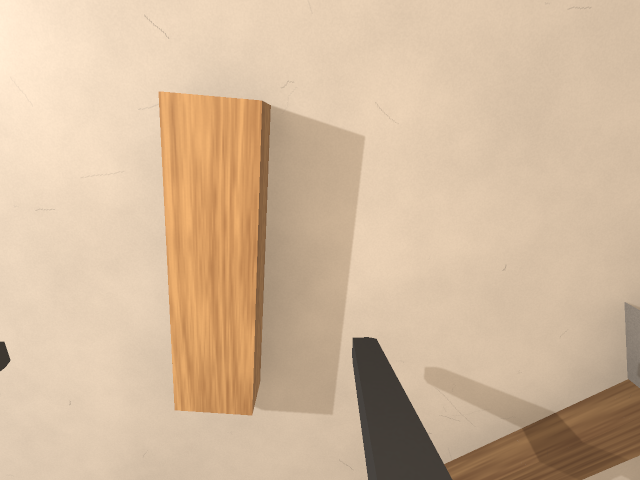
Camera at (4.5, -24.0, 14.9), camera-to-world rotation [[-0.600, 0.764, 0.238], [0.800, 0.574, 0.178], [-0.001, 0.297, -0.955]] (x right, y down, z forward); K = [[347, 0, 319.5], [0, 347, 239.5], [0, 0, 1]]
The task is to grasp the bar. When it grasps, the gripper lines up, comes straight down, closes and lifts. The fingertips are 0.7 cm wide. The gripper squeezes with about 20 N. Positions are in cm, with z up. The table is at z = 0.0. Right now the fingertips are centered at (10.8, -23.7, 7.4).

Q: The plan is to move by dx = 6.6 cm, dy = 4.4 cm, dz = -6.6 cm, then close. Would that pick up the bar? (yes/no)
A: no

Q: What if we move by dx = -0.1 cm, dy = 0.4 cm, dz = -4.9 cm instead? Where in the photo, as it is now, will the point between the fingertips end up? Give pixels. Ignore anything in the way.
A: (237, 277)

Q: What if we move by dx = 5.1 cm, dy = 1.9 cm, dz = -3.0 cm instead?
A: (186, 420)

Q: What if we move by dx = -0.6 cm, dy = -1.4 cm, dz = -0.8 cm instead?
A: (155, 287)

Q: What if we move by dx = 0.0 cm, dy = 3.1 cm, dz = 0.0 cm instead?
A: (279, 408)

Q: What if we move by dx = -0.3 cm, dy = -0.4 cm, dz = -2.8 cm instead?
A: (207, 286)

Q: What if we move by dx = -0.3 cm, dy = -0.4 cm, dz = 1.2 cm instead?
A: (148, 362)

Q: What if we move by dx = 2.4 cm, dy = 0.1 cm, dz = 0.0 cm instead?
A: (136, 413)
